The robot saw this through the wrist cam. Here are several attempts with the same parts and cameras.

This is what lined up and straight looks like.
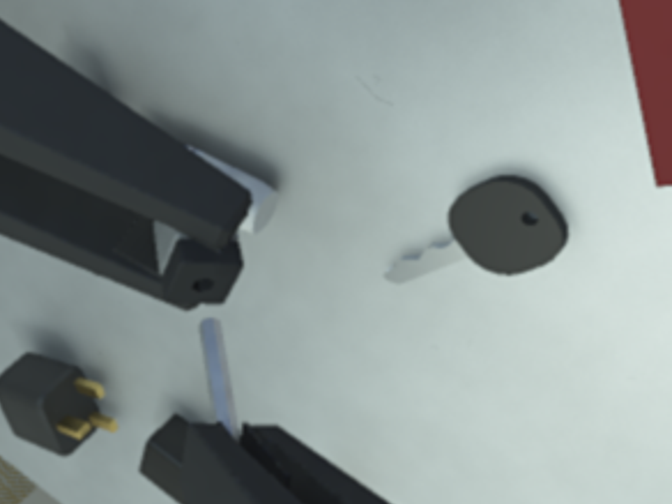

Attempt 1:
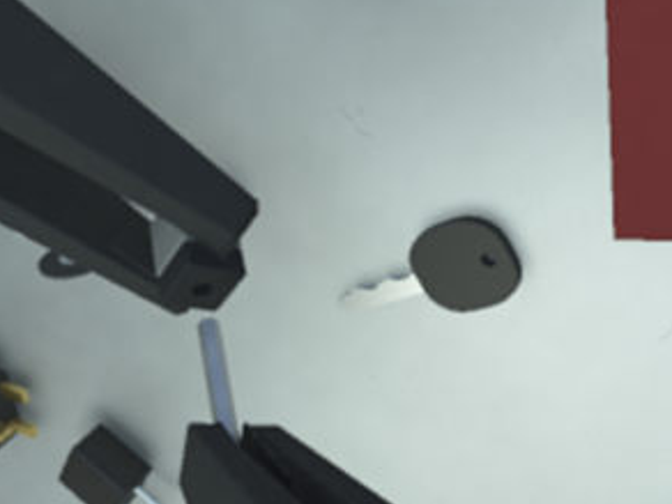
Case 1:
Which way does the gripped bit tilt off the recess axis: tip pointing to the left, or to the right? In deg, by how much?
0 degrees
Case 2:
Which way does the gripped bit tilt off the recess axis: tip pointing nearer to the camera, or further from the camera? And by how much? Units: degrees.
0 degrees

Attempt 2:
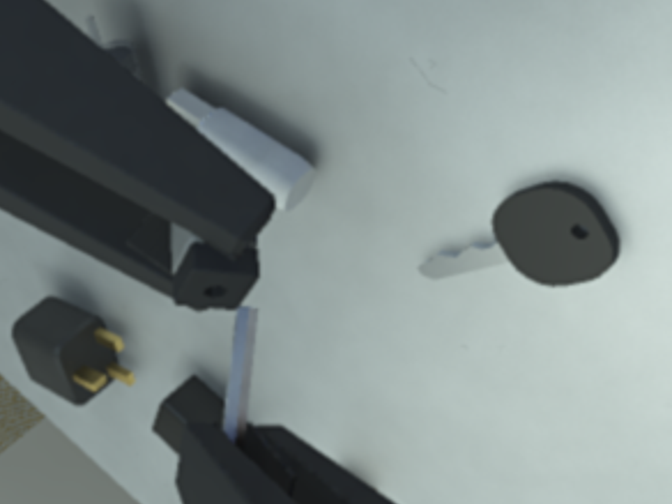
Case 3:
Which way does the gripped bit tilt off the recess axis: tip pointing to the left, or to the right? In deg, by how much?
right, 8 degrees
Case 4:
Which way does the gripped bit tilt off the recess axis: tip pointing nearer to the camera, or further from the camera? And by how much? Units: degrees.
nearer, 7 degrees

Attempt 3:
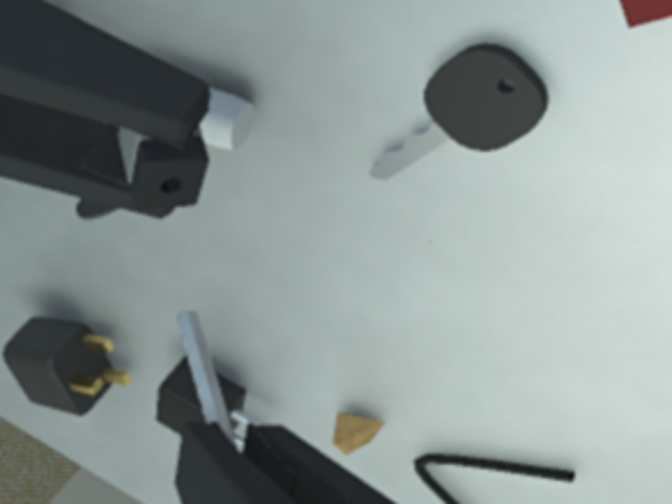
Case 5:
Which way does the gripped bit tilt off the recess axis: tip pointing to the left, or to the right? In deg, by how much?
left, 2 degrees
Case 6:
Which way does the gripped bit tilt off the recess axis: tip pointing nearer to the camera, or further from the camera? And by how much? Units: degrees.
nearer, 11 degrees

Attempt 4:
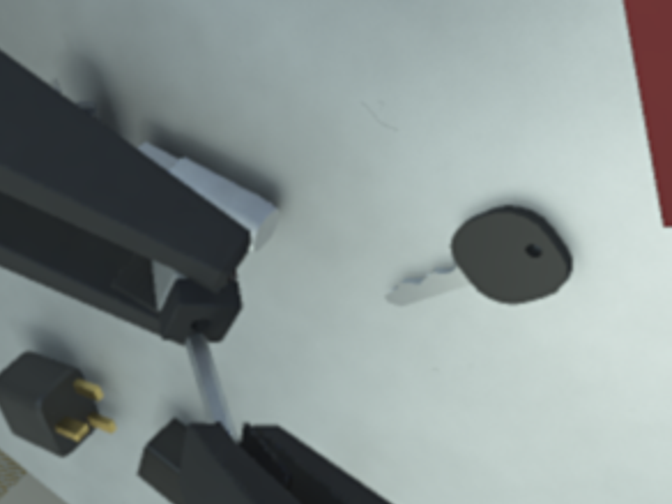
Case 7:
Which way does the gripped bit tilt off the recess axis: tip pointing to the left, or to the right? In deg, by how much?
left, 7 degrees
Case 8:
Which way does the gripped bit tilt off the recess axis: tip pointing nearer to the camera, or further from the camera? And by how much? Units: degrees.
further, 13 degrees

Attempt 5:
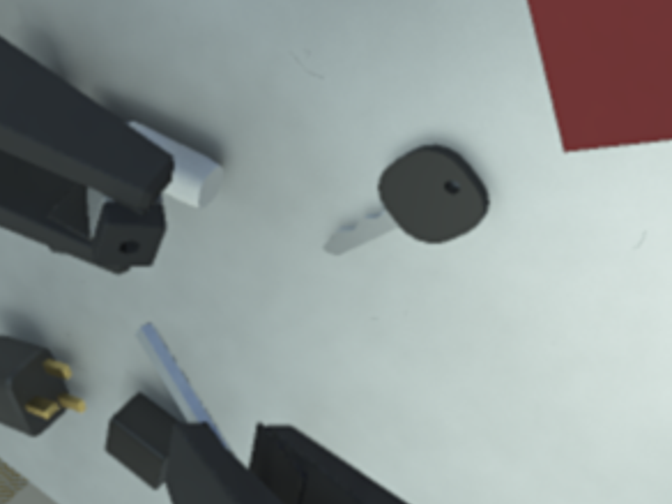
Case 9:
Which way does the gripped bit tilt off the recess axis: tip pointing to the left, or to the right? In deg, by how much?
left, 22 degrees
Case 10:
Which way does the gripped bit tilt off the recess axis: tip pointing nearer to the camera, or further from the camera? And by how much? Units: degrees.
nearer, 9 degrees

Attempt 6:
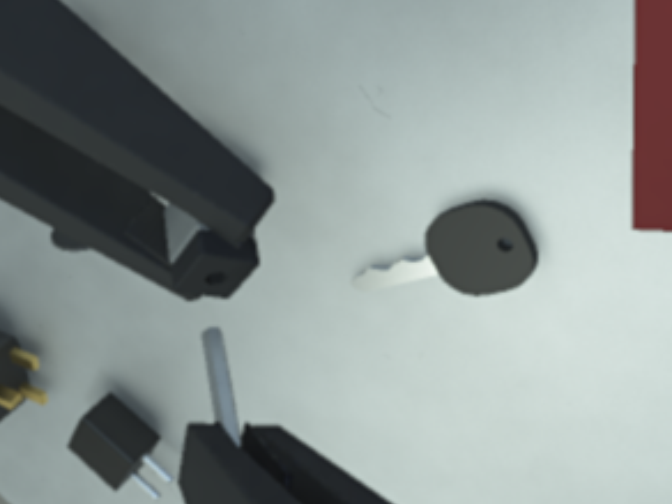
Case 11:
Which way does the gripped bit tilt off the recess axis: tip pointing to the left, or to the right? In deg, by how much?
left, 2 degrees
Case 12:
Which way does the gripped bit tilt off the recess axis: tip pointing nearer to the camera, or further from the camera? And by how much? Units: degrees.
further, 10 degrees

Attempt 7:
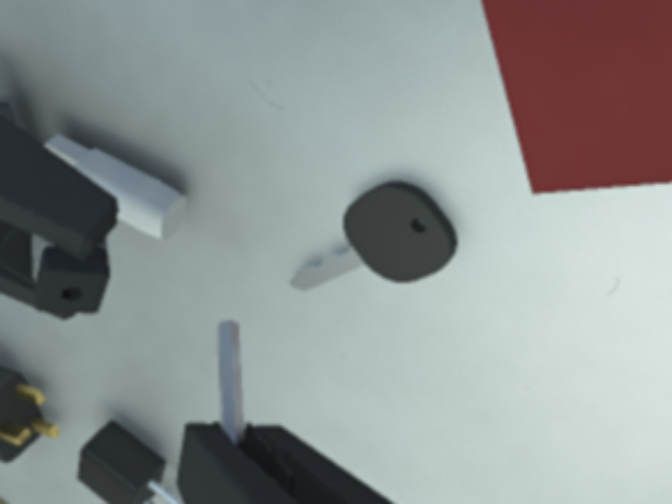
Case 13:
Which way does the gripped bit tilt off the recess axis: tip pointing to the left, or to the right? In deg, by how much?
right, 6 degrees
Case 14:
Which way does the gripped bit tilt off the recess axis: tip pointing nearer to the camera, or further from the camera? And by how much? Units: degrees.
further, 3 degrees
